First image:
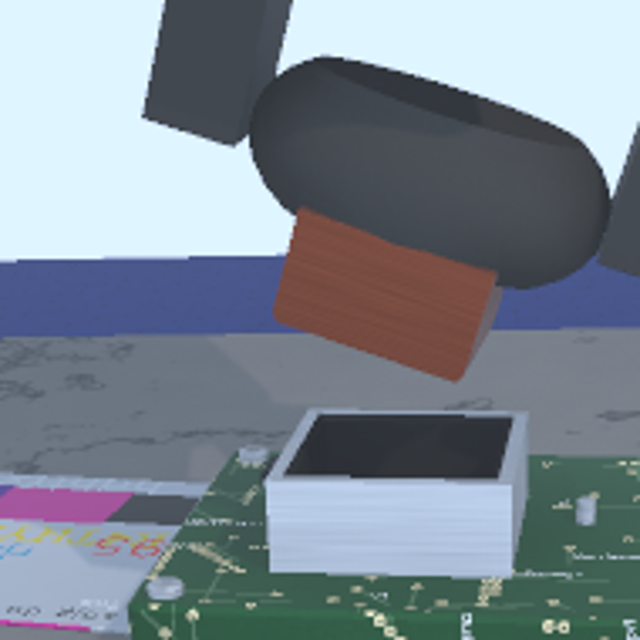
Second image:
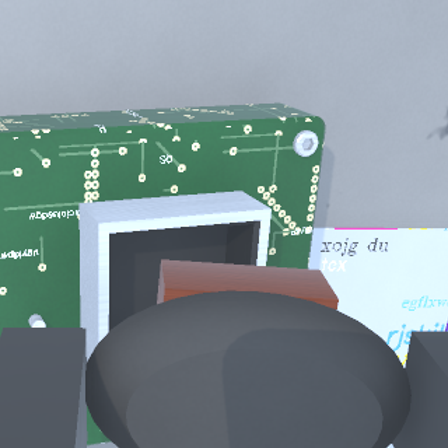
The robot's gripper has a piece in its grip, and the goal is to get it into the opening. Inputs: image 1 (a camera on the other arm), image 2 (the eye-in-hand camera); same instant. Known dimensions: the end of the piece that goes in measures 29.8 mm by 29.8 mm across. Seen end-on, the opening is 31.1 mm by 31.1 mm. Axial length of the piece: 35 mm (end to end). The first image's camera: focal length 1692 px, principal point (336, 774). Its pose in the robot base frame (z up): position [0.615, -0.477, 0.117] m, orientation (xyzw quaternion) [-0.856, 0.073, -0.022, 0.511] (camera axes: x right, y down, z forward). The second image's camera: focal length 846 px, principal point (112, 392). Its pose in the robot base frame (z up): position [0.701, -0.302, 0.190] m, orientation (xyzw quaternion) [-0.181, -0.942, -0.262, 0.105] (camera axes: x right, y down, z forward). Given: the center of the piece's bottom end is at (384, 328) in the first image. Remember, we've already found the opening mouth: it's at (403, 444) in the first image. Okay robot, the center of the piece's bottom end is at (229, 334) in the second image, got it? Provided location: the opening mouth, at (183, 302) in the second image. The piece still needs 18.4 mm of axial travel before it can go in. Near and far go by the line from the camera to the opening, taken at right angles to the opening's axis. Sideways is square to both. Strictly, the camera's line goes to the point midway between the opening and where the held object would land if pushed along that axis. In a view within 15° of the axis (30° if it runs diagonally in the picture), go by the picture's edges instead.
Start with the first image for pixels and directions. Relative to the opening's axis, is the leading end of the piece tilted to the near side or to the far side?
Far side
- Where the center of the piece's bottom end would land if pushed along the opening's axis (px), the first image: (387, 444)
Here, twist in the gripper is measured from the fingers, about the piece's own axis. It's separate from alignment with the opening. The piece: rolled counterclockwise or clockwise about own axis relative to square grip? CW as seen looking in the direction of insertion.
Clockwise
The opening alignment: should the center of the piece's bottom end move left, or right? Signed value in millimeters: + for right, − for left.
2.6
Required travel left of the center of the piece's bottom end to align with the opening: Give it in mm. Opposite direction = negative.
-2.6
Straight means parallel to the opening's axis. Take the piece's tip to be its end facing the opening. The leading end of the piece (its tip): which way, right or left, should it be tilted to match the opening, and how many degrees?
Right, 17°
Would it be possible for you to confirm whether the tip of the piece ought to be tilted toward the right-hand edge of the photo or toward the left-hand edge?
It ought to be tilted toward the right-hand edge.
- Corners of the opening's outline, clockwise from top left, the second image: (114, 237), (256, 225), (243, 358), (112, 376)
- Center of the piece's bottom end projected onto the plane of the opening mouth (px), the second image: (194, 300)
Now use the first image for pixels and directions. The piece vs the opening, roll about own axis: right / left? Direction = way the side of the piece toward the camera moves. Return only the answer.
Left
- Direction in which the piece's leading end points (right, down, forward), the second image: [0.01, -0.46, 0.89]
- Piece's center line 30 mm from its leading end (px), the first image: (440, 132)
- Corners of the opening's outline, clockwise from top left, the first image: (323, 415), (507, 417), (492, 477), (289, 474)
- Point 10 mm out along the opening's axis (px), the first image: (402, 382)
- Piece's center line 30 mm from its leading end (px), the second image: (250, 407)
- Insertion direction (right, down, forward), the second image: [-0.29, -0.46, 0.84]
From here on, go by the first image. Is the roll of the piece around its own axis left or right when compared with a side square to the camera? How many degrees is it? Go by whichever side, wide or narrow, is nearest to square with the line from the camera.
Left, 7 deg
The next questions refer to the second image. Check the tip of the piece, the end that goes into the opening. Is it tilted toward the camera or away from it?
Away from it
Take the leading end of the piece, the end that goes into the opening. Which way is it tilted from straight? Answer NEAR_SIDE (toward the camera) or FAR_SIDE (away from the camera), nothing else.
FAR_SIDE
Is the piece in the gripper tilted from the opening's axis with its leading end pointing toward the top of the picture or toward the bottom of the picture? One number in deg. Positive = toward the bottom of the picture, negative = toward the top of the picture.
-12
